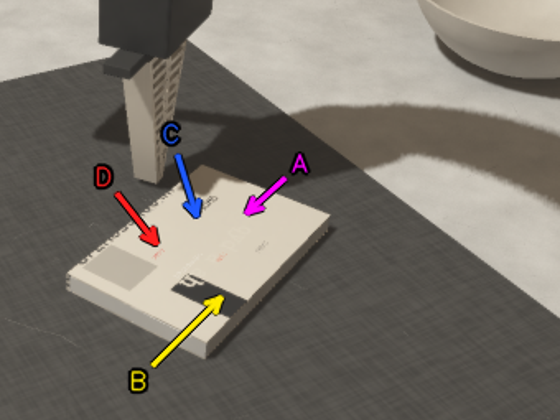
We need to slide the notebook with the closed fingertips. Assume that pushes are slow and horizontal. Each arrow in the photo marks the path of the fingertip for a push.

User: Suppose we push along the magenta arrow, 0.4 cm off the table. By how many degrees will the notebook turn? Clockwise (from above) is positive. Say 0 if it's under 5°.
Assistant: 0
